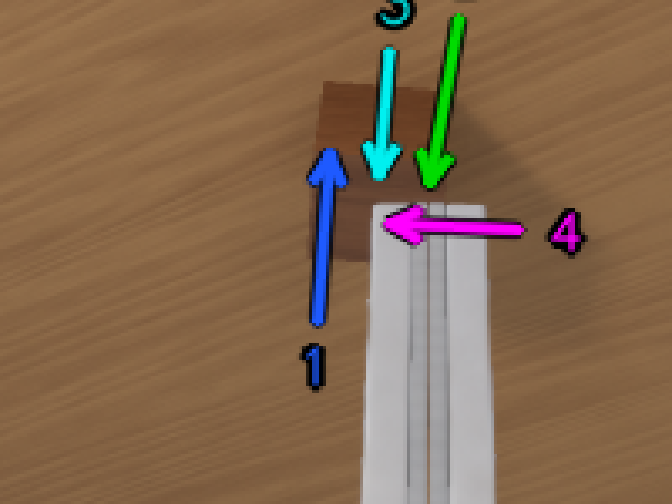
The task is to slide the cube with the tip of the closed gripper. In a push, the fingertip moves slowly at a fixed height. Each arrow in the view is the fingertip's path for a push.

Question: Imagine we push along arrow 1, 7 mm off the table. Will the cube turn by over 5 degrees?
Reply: Yes
